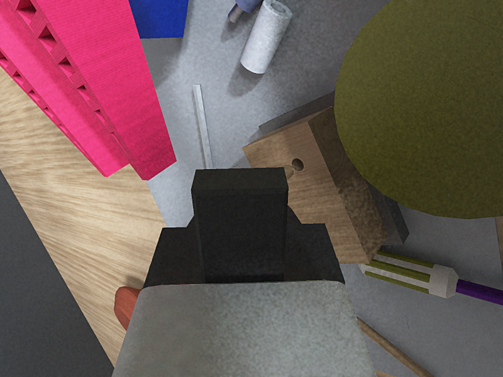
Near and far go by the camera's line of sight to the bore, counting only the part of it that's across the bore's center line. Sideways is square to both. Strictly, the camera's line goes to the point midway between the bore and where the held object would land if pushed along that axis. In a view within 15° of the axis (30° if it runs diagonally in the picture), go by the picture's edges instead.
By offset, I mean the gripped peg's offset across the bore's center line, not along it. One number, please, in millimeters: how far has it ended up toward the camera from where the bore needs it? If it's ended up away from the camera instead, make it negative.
+3.1 mm
